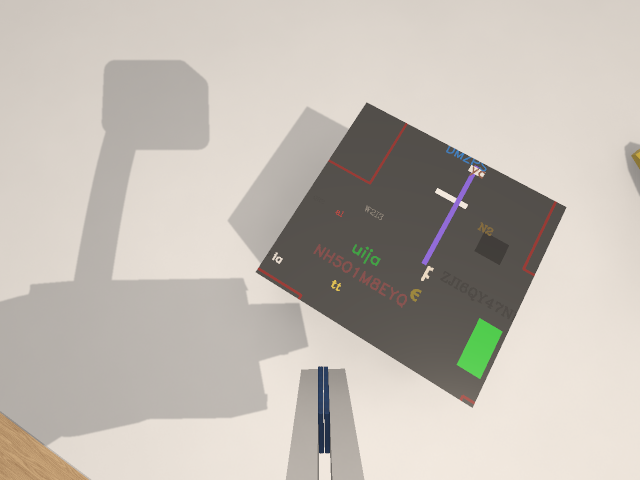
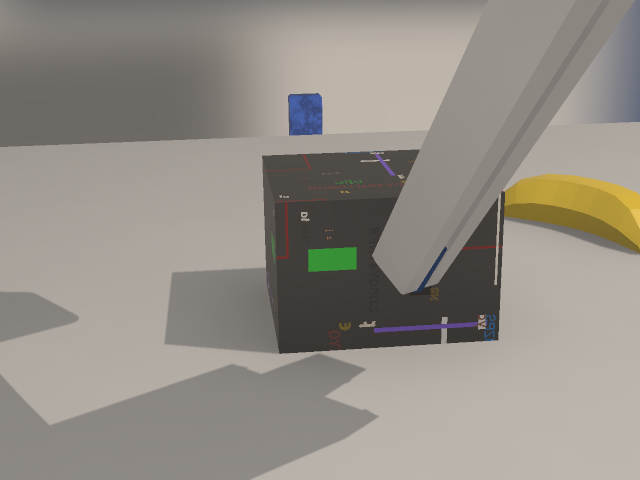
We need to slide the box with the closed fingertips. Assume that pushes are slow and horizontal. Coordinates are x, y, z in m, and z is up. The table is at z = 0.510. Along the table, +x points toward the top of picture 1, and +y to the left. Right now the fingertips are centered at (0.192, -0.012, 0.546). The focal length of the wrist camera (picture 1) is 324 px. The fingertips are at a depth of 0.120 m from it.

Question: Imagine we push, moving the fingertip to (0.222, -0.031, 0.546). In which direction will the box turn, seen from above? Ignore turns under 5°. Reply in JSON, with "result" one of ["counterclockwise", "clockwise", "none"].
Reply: {"result": "none"}

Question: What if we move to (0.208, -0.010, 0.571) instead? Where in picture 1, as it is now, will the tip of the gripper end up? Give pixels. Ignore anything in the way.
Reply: (317, 346)
